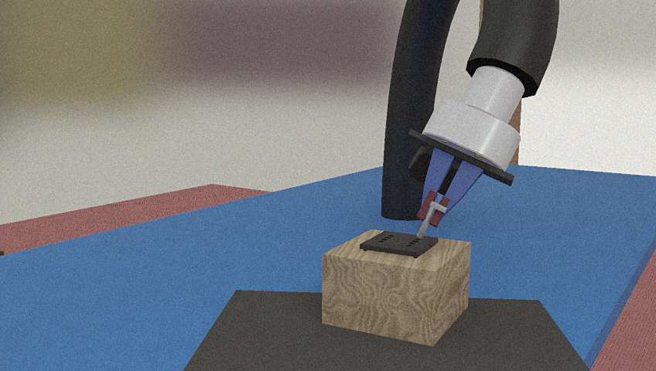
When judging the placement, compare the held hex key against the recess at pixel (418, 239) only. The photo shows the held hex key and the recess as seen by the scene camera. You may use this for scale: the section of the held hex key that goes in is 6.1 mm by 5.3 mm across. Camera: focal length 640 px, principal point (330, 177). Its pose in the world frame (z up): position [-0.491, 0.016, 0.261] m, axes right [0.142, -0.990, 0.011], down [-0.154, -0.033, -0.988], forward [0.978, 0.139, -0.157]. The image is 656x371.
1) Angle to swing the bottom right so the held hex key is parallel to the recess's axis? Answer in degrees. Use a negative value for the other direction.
20
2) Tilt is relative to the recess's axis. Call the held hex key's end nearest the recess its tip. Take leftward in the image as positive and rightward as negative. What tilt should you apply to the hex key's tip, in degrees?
-20°
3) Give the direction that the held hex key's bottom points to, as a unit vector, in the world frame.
[0.12, 0.35, -0.93]
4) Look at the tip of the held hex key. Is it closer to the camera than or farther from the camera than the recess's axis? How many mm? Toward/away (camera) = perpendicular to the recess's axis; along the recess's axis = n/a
Hard to tell from this view: probably between 5.0 mm closer and 12.0 mm farther. I'd look again from closer, or from another side.
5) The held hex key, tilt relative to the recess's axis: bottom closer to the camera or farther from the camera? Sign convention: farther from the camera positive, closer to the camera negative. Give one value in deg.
7
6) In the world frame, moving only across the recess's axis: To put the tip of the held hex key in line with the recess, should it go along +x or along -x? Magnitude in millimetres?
Unclear from this view: somewhere between 12.0 mm -x and 5.0 mm +x. I'd look again from closer, or from another side.
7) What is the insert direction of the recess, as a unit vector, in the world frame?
[0.00, 0.00, -1.00]
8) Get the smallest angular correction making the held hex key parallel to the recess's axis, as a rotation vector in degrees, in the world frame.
[-20, 7, 0]
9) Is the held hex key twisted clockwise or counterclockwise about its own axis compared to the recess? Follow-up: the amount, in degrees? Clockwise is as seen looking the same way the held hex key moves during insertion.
Hard to tell from this view: probably between 20° clockwise and 55° counterclockwise. A closer look or another angle would help.
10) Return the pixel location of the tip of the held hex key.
(419, 237)
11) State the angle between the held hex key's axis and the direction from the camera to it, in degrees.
70
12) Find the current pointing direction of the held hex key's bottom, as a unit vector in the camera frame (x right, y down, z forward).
[-0.34, 0.89, 0.31]
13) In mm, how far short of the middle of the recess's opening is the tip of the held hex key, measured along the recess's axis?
1.1 mm
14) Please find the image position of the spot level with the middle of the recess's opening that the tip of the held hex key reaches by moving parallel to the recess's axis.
(419, 238)
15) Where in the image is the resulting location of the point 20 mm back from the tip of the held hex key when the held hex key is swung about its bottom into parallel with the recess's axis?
(420, 217)
